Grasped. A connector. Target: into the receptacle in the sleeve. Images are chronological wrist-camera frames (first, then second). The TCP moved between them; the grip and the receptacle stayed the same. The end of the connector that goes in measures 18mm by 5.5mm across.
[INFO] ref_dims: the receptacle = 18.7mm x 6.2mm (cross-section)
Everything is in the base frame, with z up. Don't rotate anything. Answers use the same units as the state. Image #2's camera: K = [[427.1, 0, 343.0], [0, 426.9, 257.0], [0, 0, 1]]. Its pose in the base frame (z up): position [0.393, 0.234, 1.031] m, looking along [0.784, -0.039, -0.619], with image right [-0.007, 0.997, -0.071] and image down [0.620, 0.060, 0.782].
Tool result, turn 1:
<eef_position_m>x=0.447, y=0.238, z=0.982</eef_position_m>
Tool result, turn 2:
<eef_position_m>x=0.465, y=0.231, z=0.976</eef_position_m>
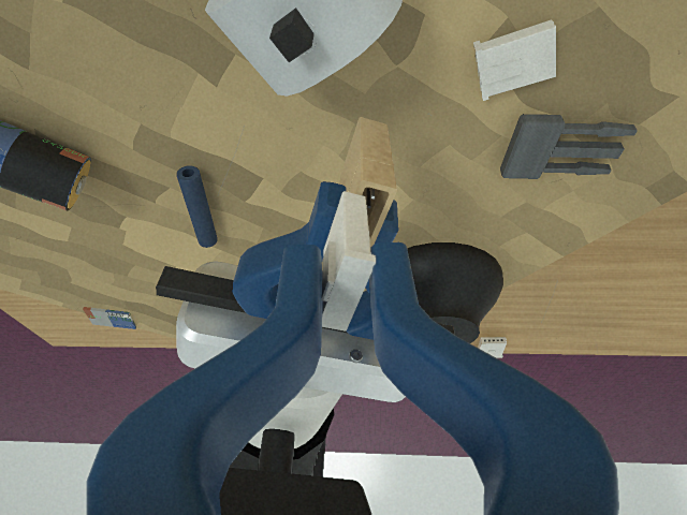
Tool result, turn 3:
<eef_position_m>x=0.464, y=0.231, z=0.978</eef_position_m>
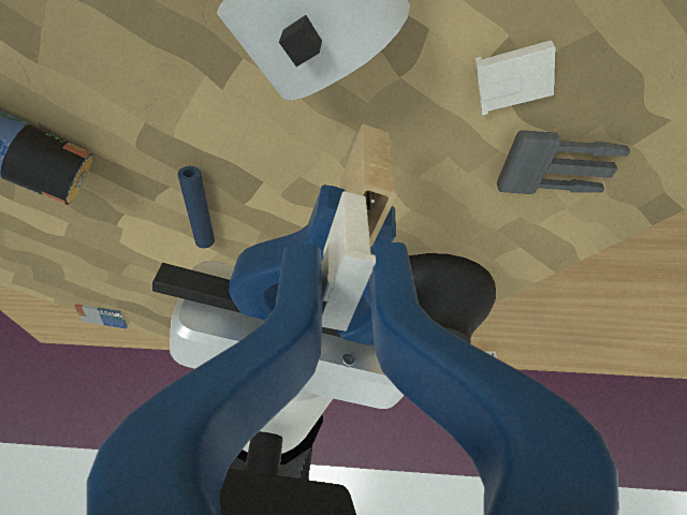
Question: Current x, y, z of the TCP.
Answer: x=0.464, y=0.231, z=0.978

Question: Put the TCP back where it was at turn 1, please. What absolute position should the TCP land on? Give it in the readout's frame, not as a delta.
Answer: x=0.447, y=0.238, z=0.982
